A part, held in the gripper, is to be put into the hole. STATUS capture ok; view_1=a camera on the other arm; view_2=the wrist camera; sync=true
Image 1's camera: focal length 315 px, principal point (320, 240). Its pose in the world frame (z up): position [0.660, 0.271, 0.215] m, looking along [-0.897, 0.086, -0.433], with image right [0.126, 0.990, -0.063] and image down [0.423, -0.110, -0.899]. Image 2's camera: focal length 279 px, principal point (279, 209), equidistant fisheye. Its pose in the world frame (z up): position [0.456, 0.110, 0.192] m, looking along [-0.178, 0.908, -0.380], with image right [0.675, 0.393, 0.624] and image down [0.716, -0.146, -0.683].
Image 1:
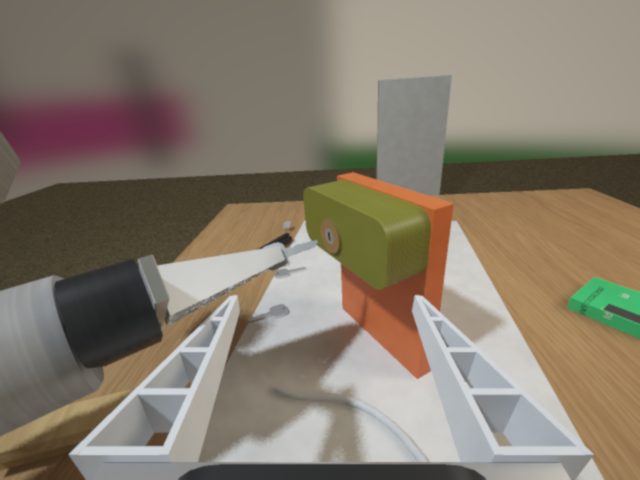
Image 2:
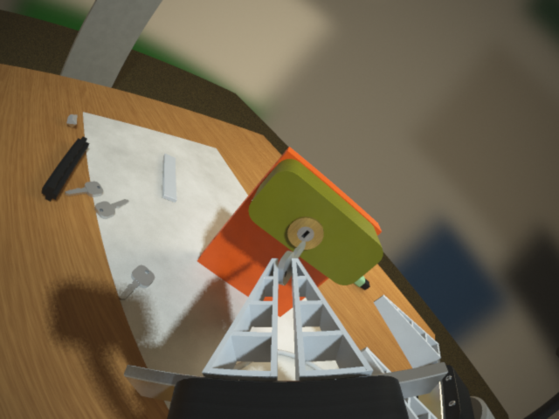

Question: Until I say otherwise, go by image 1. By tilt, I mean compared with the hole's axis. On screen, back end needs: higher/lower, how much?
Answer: Higher, 3°
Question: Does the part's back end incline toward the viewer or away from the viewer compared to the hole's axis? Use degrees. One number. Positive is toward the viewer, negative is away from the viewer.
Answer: -17
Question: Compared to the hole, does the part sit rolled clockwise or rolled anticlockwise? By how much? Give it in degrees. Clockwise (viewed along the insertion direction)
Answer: Unclear from this view: probably between 25° anticlockwise and 53° anticlockwise. I'd look again from closer, or from another side.
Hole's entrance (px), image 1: (329, 236)
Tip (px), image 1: (317, 241)
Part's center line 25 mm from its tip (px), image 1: (285, 252)
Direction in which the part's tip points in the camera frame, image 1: [0.93, -0.33, 0.14]
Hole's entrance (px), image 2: (305, 234)
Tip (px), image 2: (304, 242)
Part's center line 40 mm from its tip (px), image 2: (281, 274)
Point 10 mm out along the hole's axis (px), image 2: (305, 241)
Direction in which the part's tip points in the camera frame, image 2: [0.40, -0.37, 0.84]
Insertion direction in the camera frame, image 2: [0.11, -0.41, 0.91]
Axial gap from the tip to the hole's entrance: 10.6 mm
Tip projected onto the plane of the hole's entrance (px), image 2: (304, 235)
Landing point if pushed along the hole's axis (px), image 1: (329, 237)
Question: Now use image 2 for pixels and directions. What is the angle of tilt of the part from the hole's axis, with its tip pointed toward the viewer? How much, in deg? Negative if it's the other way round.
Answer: 0
